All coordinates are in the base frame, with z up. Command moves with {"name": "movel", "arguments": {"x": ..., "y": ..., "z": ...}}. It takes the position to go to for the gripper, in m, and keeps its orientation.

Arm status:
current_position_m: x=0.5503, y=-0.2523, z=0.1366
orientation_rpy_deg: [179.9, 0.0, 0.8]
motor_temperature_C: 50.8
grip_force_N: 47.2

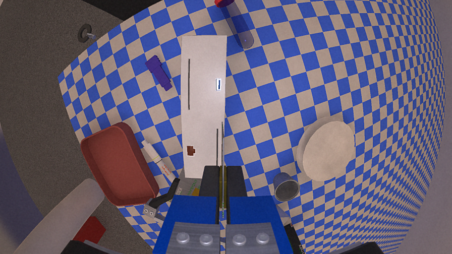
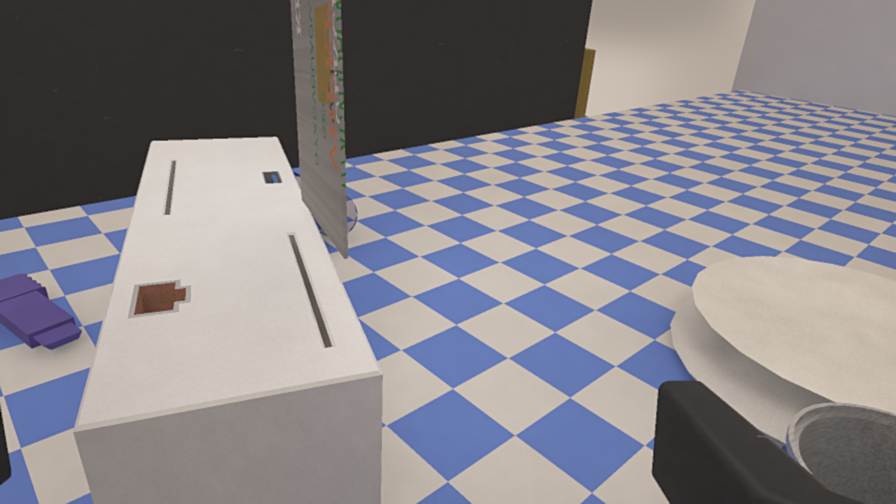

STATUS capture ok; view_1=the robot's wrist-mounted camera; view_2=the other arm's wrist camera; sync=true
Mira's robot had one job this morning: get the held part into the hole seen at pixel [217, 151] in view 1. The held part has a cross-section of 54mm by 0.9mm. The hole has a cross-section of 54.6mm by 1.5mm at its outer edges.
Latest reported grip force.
47.2 N
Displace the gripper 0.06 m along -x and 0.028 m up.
{"name": "movel", "arguments": {"x": 0.4903, "y": -0.2523, "z": 0.1646}}
